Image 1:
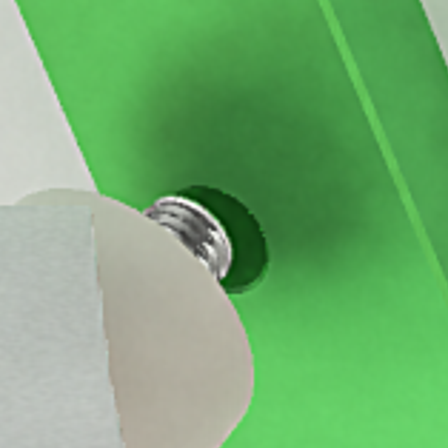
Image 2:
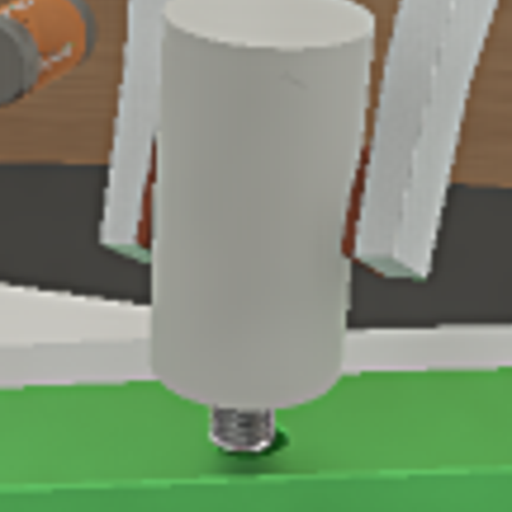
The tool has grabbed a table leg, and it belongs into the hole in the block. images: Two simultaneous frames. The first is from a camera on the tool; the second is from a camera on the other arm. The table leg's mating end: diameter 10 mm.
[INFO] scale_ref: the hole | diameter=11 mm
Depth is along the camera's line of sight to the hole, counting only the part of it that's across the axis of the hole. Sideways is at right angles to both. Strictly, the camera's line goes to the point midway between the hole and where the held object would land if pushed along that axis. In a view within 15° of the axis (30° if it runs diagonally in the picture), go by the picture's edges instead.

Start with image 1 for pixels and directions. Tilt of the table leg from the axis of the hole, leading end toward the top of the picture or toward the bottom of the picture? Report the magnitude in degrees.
up, 4 deg
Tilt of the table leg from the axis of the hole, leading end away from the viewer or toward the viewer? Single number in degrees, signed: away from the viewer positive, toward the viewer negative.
-7
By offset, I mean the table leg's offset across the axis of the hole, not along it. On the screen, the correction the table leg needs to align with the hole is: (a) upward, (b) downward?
(b) downward
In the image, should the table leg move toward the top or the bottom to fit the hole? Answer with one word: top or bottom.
bottom
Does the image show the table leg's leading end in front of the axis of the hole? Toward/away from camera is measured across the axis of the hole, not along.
no
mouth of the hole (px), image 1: [215, 240]
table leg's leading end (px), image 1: [190, 235]
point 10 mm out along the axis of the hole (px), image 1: [164, 289]
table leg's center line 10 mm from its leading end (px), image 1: [137, 295]
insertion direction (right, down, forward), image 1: [0.57, -0.32, 0.76]
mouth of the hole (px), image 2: [251, 438]
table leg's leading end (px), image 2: [241, 436]
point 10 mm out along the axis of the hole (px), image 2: [247, 381]
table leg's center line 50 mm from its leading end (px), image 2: [260, 135]
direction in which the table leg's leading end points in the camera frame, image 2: [-0.14, 0.82, 0.55]
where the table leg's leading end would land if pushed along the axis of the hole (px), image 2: [242, 444]
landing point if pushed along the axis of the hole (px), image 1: [197, 229]
